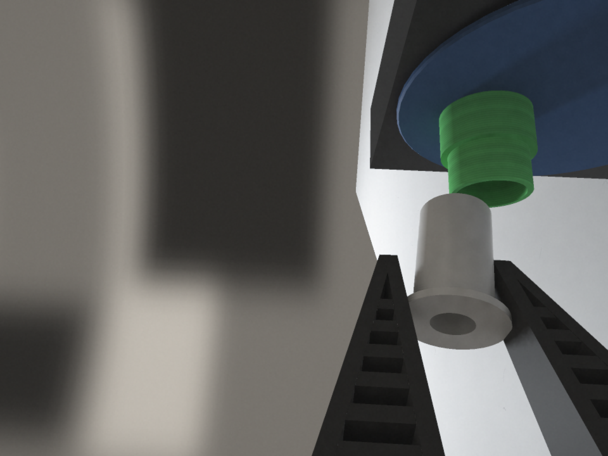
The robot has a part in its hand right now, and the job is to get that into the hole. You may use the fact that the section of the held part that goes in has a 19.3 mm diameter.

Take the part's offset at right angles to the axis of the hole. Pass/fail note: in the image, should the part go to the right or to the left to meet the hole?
To the right

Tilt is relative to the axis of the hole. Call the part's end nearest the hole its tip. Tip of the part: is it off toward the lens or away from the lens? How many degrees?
Away from the lens, 22°

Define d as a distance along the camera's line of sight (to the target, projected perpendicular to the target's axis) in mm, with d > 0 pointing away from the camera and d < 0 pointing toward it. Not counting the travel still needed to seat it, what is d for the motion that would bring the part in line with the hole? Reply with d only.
5.2

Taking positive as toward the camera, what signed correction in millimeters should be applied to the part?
-5.2 mm

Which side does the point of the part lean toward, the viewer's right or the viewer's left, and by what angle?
The viewer's right, 2°
